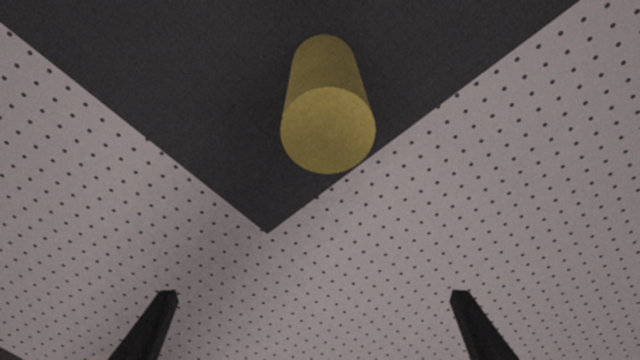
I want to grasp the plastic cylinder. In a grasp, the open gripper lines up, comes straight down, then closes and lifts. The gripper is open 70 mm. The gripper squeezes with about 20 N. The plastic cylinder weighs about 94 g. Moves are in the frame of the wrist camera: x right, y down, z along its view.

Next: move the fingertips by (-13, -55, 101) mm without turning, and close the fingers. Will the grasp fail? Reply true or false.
true

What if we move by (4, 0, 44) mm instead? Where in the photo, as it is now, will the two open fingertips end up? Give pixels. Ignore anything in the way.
(231, 260) and (421, 260)
